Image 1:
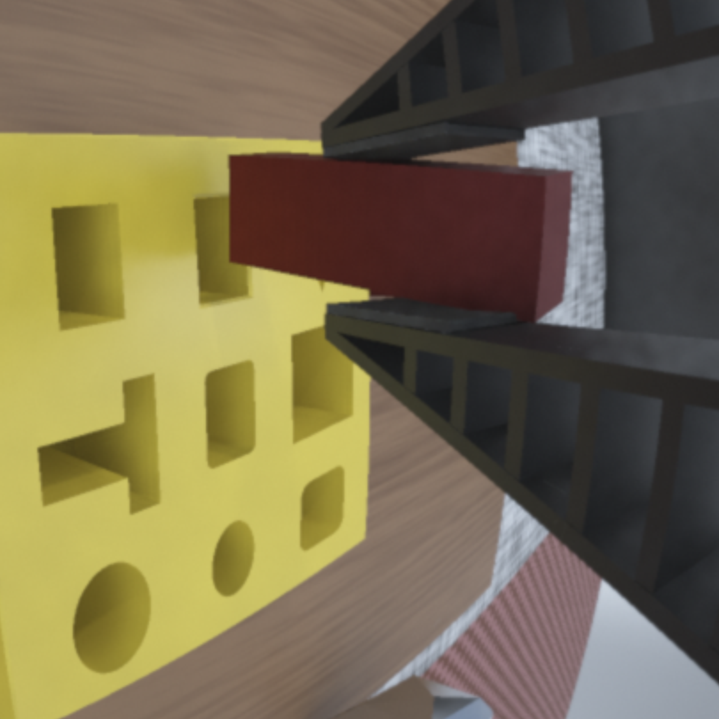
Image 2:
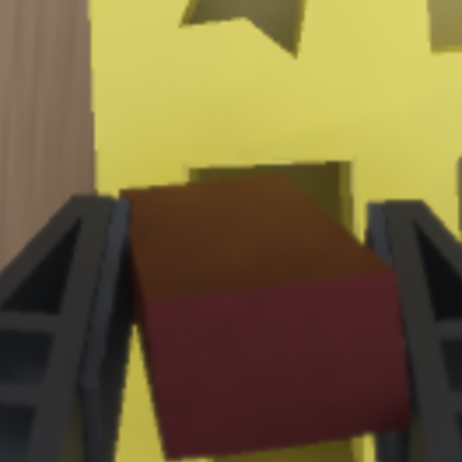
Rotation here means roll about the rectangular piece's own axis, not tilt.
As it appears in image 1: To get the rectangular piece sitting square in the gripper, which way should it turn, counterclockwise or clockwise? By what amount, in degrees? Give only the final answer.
6.4° clockwise
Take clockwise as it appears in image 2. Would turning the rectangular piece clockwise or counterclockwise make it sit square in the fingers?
Clockwise
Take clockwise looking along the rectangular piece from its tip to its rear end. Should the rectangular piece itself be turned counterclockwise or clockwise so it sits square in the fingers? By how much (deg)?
6.4° counterclockwise
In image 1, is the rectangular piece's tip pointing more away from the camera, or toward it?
Away
